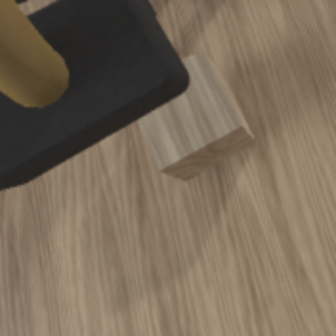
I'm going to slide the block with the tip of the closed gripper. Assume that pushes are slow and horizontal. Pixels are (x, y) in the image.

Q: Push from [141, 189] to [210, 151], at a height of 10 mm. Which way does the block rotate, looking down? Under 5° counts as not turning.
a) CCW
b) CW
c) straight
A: a
